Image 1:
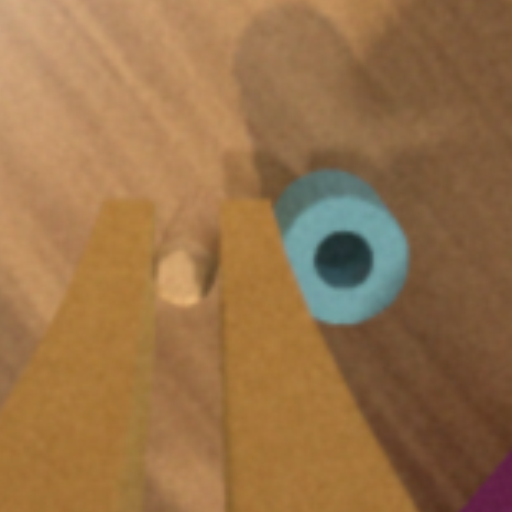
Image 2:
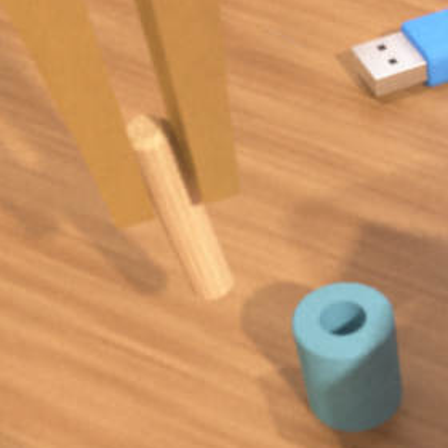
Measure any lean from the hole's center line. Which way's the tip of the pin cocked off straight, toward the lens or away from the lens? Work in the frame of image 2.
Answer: Away
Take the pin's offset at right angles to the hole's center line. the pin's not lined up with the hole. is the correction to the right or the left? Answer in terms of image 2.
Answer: to the right
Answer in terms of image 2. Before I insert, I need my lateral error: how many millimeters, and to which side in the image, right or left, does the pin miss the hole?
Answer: 18.1 mm, left
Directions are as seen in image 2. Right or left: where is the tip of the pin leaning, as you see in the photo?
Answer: right
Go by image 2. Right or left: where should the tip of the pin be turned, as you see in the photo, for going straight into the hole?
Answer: left
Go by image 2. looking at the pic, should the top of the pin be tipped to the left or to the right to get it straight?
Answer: right
